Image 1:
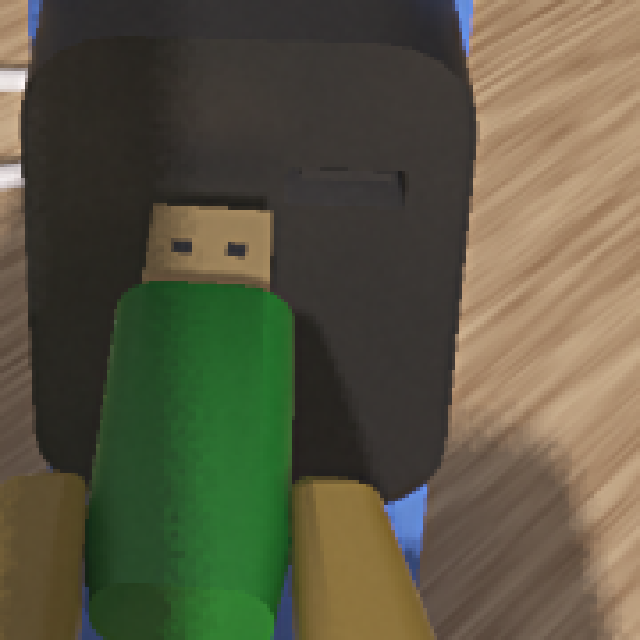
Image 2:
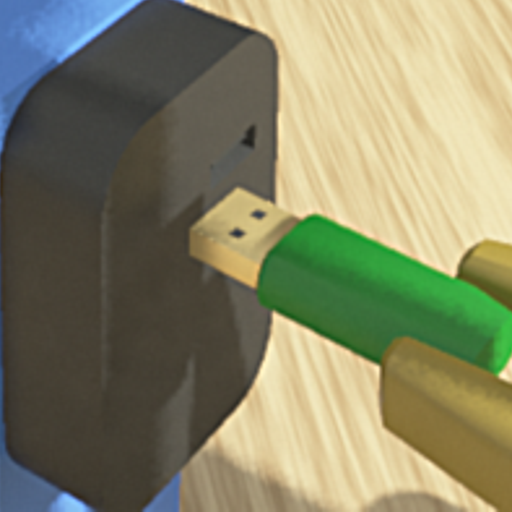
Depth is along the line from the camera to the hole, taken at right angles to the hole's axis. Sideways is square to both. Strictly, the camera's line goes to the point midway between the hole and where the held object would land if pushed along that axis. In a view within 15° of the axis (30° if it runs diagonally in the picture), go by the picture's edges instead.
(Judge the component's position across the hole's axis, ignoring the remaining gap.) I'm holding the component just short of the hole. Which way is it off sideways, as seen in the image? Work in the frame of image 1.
Left.
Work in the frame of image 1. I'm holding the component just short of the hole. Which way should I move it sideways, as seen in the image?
Right.
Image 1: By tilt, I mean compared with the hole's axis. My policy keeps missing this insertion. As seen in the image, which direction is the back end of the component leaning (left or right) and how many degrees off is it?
Left, 1.8 degrees
